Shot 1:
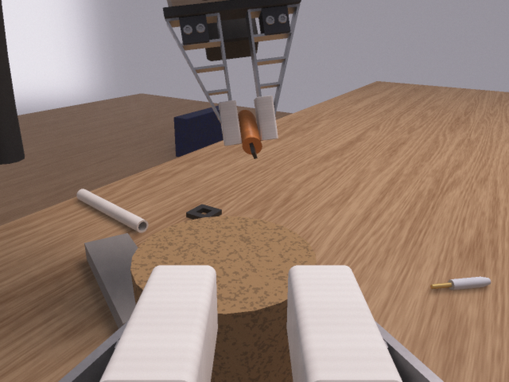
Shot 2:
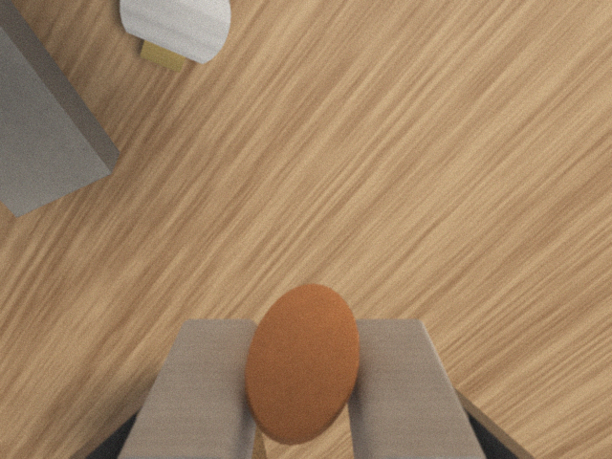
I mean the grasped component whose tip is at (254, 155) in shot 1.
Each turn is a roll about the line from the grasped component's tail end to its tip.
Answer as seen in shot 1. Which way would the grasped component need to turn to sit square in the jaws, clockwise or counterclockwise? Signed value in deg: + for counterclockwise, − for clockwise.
-15.1
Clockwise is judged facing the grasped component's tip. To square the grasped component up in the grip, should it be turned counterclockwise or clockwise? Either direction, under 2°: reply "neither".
Clockwise
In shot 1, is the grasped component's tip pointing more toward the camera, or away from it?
Toward
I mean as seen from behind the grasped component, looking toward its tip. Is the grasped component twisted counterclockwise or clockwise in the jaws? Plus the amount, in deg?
Clockwise, 15.1°
